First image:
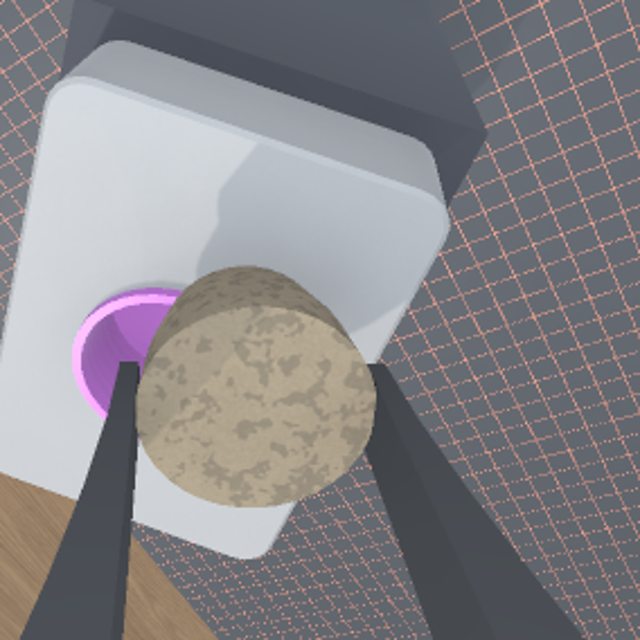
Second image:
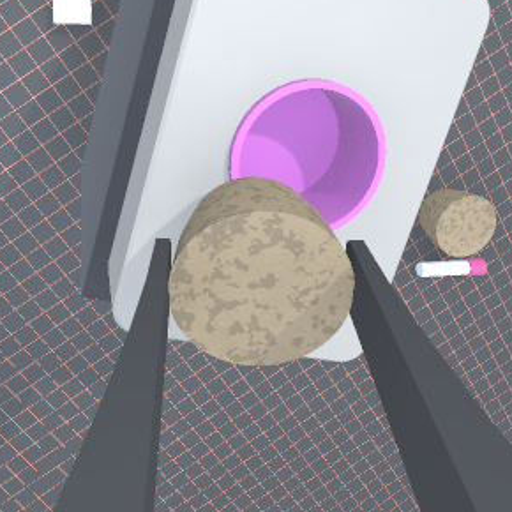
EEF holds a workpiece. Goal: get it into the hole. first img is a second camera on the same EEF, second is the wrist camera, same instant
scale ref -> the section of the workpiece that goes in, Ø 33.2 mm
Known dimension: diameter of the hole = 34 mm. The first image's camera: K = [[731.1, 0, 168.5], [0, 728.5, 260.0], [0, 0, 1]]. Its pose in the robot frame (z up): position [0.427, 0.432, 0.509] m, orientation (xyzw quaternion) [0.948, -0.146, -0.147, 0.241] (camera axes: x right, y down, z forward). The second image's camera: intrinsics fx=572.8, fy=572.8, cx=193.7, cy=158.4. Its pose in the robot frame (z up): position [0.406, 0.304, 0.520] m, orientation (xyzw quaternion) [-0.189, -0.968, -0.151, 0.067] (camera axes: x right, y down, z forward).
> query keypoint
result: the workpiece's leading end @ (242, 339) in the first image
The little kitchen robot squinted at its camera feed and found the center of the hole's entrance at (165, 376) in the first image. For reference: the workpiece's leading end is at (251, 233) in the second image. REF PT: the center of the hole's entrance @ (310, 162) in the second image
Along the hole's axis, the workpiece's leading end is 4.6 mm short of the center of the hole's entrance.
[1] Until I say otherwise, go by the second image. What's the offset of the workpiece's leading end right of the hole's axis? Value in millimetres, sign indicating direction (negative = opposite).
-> -14.9
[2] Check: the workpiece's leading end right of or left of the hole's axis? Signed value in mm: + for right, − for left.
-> -14.9
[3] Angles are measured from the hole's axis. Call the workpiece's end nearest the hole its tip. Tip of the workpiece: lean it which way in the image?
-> Left
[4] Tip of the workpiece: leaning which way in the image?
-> Right
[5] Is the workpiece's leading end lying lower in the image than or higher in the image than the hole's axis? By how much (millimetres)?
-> 14.5 mm lower
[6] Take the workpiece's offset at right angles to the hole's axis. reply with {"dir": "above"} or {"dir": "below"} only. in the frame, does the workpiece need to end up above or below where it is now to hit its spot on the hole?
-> {"dir": "above"}
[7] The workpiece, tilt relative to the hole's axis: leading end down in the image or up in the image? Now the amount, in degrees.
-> 7 degrees up
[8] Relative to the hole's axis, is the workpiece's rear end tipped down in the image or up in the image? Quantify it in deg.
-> 7 degrees down
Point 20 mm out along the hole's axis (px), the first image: (139, 450)
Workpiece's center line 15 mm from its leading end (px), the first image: (250, 387)
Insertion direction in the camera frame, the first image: [0.21, -0.50, 0.84]
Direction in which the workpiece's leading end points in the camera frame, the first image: [0.01, -0.39, 0.92]
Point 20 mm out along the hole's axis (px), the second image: (348, 189)
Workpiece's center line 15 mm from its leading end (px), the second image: (257, 271)
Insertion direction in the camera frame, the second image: [-0.19, -0.27, 0.95]
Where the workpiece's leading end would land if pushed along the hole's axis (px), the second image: (245, 225)
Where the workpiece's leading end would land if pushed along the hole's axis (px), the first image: (246, 324)
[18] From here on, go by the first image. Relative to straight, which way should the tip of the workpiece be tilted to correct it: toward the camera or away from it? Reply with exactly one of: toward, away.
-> toward
